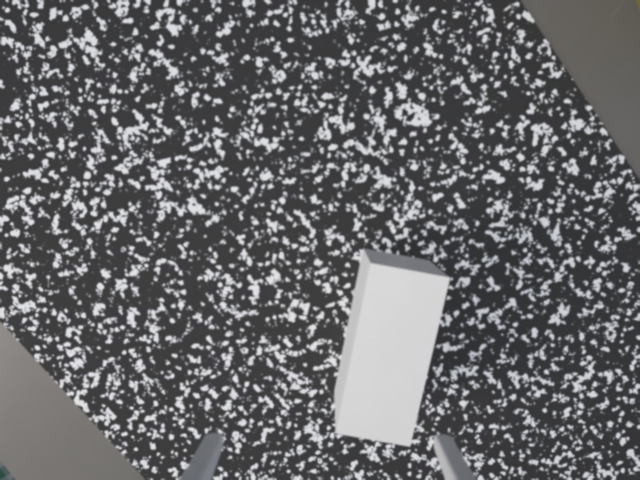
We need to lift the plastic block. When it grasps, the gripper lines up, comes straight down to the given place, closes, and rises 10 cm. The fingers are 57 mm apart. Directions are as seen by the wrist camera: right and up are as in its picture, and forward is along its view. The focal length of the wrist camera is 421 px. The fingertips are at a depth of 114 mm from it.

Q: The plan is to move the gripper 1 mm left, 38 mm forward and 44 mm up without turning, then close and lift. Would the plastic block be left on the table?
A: Yes

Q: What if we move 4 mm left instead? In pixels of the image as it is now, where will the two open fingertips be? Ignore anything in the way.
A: [208, 440] and [419, 441]

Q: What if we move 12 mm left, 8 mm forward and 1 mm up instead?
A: [187, 424] and [384, 425]

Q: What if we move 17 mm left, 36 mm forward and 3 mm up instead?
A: [197, 383] and [358, 383]

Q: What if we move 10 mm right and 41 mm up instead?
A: [258, 288] and [470, 289]

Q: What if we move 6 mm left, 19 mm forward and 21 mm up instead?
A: [219, 343] and [399, 344]

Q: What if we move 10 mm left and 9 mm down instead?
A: [184, 472] and [395, 474]

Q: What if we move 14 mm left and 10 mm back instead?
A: [158, 458] and [388, 460]
